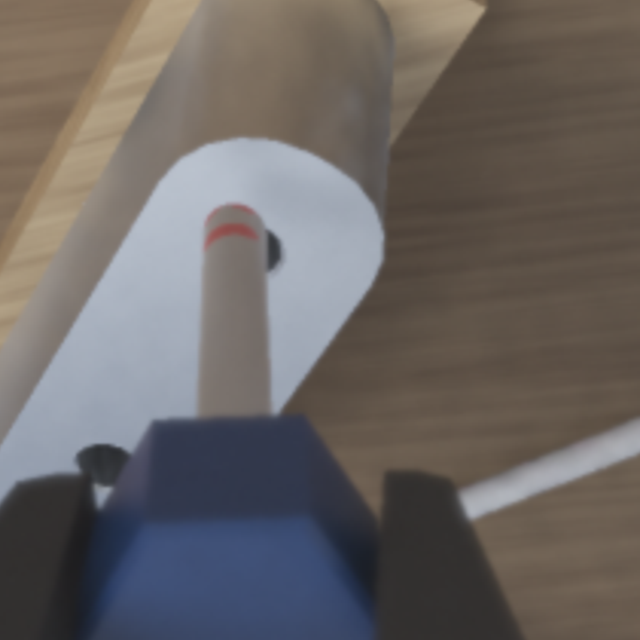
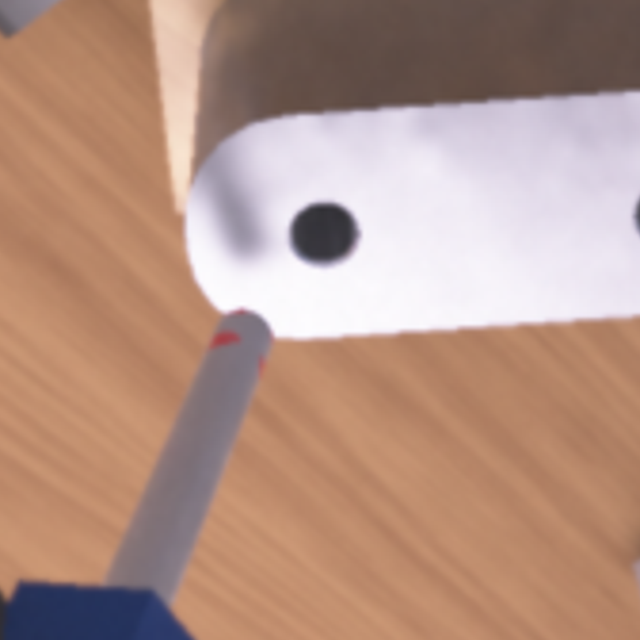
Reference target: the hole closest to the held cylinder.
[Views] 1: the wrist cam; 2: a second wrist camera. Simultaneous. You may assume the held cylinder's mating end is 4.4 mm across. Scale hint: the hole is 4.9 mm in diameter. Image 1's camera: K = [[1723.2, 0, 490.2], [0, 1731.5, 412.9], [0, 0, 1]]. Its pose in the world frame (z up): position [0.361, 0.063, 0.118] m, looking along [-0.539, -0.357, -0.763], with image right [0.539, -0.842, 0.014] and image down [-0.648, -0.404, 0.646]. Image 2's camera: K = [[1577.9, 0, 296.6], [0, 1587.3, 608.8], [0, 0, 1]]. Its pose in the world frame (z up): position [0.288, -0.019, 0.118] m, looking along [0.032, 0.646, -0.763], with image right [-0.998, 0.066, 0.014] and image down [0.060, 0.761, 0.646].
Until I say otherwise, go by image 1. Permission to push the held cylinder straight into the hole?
Not yet. Swing the held cylinder's back end 4° left and 11° farther from the camera, pivoting on its leading end. Move the held cylinder 1.3 mm right and 7.0 mm farther from the camera. Then guide it straight in.
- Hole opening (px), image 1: (248, 253)
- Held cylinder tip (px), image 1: (234, 232)
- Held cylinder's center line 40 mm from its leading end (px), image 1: (233, 560)
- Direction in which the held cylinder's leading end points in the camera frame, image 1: [-0.13, -0.50, 0.86]
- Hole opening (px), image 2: (324, 235)
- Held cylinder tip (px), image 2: (245, 333)
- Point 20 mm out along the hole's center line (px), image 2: (332, 379)
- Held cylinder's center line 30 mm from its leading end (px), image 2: (135, 597)
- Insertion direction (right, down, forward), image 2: [-0.01, -0.65, 0.76]
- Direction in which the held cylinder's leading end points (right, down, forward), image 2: [0.19, -0.64, 0.74]
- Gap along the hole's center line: 7.5 mm
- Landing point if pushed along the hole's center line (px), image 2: (246, 283)
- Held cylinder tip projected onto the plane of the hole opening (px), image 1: (244, 173)
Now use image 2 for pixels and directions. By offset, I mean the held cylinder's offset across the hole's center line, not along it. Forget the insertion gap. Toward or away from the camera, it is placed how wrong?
Too far away from the camera
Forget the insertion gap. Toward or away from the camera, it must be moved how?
Toward the camera
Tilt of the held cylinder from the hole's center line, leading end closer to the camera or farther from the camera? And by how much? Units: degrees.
0°
